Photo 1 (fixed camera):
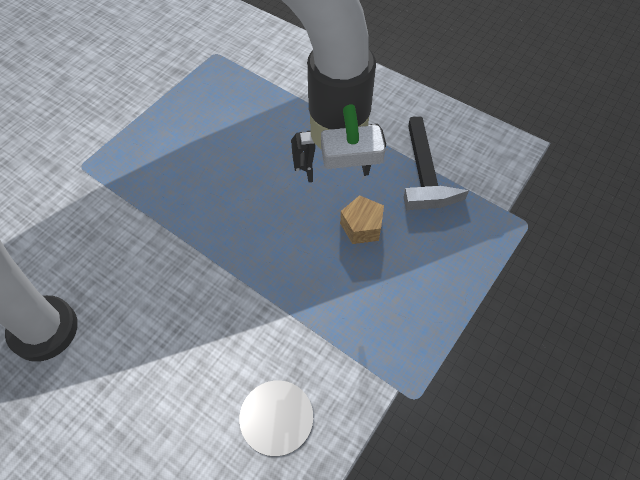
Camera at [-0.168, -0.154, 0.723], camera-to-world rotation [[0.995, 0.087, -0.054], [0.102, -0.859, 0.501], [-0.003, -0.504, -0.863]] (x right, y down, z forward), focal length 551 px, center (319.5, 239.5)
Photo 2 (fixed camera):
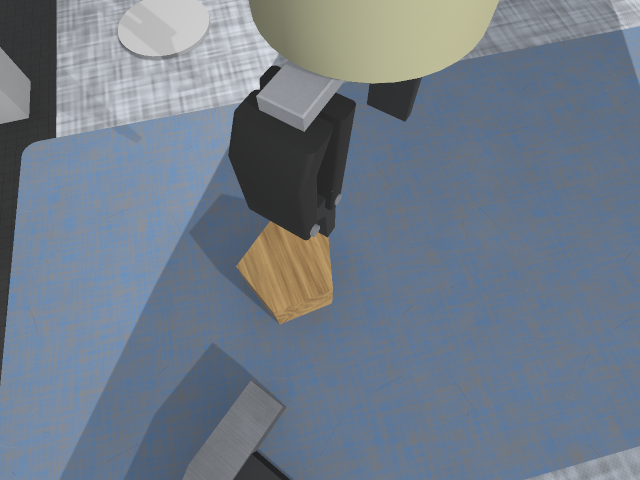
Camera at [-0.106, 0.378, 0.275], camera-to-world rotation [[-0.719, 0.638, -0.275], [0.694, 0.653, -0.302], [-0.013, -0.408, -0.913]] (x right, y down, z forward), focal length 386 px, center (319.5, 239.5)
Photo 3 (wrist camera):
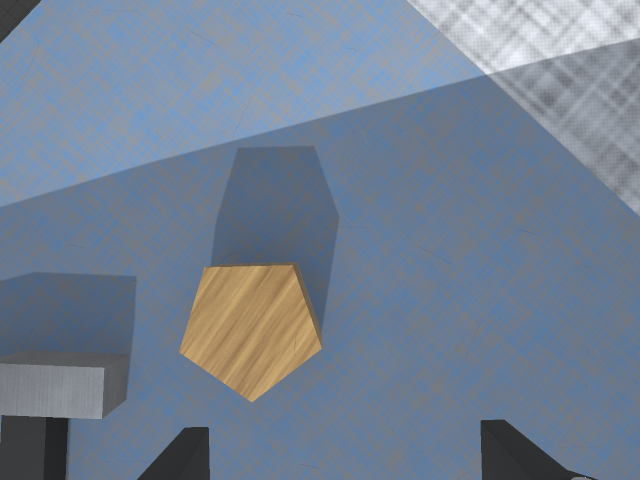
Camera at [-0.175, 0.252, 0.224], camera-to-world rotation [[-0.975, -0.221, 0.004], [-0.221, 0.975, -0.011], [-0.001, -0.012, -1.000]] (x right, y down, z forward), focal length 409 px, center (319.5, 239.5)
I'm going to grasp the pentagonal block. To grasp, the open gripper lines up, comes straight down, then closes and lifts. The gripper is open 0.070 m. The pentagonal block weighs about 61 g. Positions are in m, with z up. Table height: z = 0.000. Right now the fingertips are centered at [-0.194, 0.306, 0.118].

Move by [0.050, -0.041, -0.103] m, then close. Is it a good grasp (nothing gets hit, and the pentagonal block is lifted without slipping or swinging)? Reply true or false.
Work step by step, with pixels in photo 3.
Open fingertips: [186, 258] and [323, 255]
Their height above the table: 0.015 m
Way in: clear.
The fingers overlap it by 0.021 m from their tips.
Width at the pads: 0.044 m
Once gripped, the pads press on it about 20° from head-on.
Weight: about 61 g
Center of mass: [256, 319], 0.026 m horizontally from the middle of where it's gripped
The pads can hold that.
Answer: true

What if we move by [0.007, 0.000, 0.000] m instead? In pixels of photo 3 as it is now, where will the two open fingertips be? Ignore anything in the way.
[182, 465] and [454, 458]

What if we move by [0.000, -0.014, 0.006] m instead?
[216, 427] and [504, 419]

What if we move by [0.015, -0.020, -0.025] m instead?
[199, 356] and [418, 351]

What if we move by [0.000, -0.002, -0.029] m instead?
[234, 416] and [448, 411]

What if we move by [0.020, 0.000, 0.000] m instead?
[134, 454] and [406, 447]
